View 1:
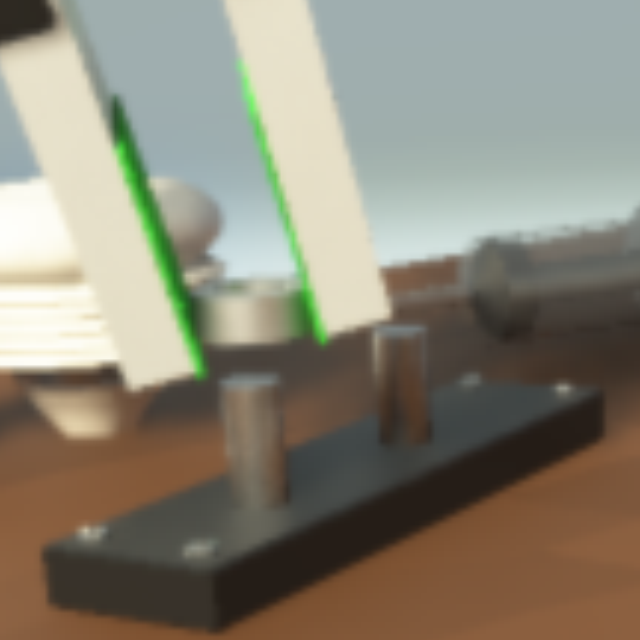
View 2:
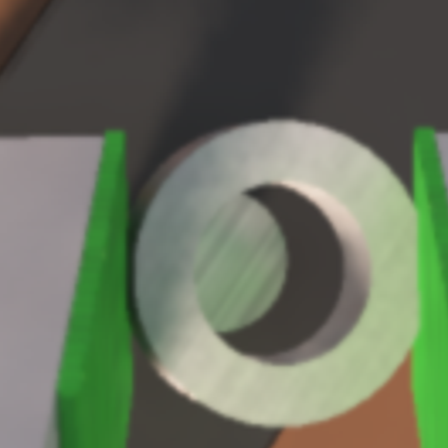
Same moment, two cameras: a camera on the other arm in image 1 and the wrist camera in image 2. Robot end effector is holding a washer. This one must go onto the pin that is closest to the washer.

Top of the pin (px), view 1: (249, 381)
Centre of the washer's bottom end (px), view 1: (254, 334)
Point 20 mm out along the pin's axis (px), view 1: (236, 241)
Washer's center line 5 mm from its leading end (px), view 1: (251, 299)
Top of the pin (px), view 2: (217, 260)
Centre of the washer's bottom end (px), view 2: (259, 268)
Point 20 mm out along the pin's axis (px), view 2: (284, 265)
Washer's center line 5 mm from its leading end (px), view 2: (277, 272)
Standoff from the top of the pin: 6.9 mm
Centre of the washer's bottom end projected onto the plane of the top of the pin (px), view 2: (238, 266)
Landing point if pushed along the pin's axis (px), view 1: (258, 381)
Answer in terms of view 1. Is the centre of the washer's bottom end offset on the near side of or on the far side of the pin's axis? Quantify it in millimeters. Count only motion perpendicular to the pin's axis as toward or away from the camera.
0.5 mm to the near side
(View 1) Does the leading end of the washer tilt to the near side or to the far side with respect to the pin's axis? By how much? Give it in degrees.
1 degree to the far side
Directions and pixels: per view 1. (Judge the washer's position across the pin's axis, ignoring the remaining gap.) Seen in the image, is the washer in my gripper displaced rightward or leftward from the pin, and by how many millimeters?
Rightward, 1.3 mm
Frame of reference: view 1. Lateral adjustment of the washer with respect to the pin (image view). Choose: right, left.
Left
